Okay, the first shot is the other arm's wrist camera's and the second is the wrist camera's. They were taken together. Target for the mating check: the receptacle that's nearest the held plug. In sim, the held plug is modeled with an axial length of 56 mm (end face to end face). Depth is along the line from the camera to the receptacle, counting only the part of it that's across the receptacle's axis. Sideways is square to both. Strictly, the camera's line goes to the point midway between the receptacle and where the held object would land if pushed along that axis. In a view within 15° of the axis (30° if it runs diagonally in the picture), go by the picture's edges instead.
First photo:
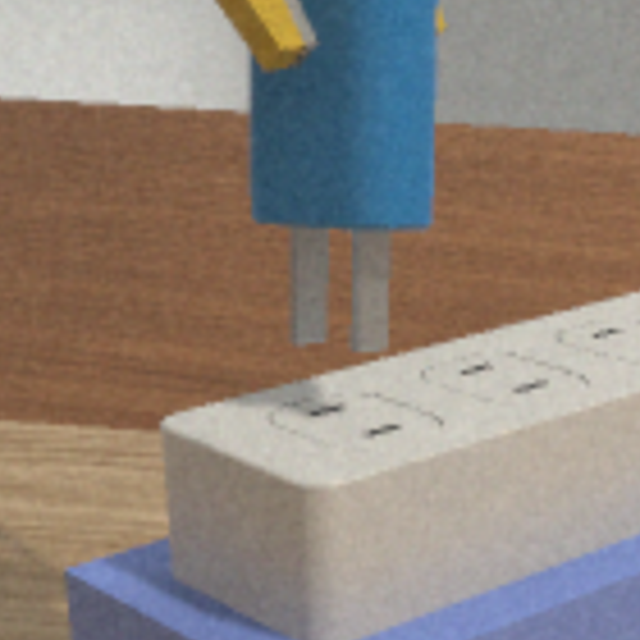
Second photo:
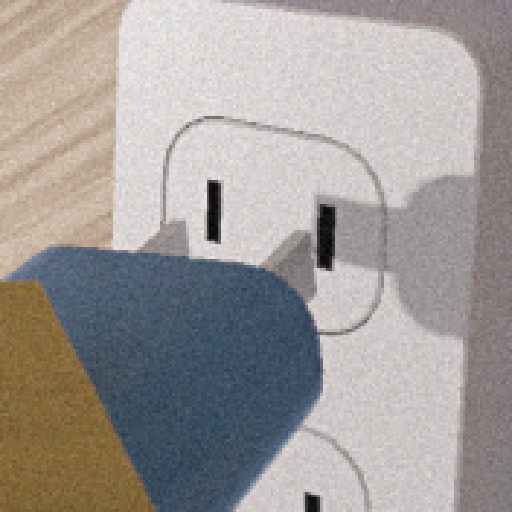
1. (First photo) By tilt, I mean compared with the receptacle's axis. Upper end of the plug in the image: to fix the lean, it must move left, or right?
left

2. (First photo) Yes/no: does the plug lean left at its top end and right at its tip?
no

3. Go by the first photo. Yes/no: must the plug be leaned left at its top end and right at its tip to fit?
yes

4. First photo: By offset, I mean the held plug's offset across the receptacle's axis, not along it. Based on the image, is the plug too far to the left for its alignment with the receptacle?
Yes

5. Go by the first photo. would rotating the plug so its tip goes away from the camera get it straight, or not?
yes

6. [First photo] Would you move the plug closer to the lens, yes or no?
Yes

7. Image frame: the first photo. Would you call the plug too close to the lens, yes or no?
No
